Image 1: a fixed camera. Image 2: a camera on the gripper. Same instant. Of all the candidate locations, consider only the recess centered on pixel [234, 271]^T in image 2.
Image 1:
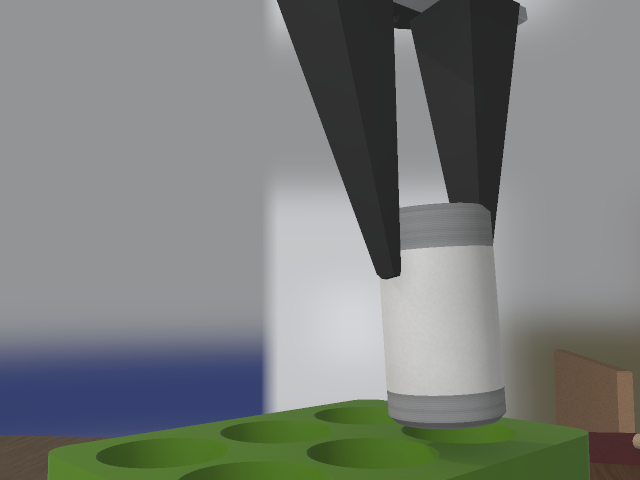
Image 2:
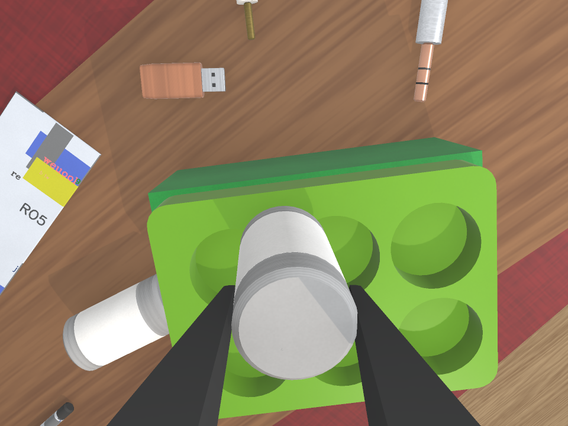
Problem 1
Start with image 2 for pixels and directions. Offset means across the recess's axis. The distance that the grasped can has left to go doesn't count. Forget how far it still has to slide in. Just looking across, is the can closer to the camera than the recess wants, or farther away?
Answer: closer
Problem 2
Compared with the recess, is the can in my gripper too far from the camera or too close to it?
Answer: It's too close to the camera.
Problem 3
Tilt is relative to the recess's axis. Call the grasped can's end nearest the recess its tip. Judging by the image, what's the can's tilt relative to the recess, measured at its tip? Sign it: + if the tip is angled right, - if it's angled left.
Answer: -2°
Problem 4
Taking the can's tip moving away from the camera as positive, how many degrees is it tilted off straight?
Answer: -2°
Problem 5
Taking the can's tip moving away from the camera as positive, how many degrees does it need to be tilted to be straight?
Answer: 2°
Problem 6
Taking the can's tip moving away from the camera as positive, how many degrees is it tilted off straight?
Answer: -2°
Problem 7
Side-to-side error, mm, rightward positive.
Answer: 18.6 mm
